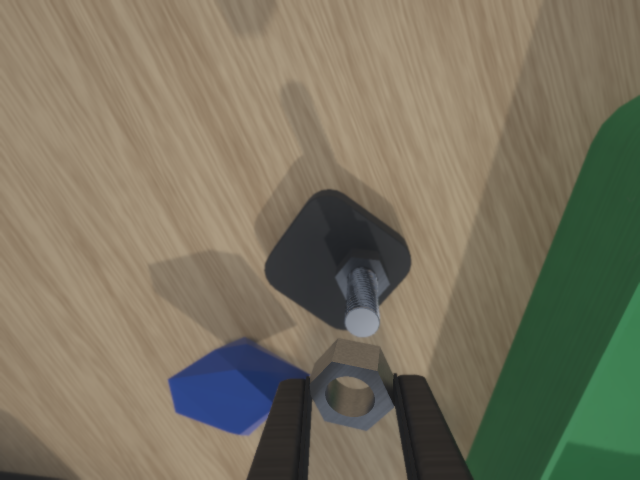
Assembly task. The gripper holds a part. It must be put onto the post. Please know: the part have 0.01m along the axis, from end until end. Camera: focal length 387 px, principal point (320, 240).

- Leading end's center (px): (354, 370)
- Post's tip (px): (362, 323)
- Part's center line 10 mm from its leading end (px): (349, 396)
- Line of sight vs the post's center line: 32°
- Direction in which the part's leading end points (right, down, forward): [0.20, -0.35, 0.92]
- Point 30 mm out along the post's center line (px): (361, 386)
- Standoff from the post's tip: 23 mm
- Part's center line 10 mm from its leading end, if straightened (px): (353, 396)
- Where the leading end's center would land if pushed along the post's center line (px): (356, 323)
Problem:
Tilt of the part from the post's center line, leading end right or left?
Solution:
Right
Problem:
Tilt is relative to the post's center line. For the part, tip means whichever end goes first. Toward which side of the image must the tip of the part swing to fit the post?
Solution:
Left
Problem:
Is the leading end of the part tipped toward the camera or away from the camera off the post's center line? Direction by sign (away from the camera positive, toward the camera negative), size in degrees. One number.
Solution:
0
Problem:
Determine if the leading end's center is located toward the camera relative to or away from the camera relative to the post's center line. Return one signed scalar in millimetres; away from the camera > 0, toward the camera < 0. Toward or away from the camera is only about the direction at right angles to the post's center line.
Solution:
0
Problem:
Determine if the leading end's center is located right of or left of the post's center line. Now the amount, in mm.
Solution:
Left, 2 mm
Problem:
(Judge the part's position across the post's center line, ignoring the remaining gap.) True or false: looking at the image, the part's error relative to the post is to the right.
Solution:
False
